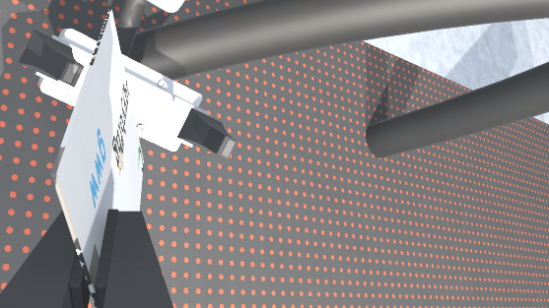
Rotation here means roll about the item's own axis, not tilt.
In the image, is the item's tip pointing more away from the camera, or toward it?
away
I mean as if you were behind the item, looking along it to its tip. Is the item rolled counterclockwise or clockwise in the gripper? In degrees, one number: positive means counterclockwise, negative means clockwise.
9
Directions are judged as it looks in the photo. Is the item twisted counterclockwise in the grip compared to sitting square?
yes
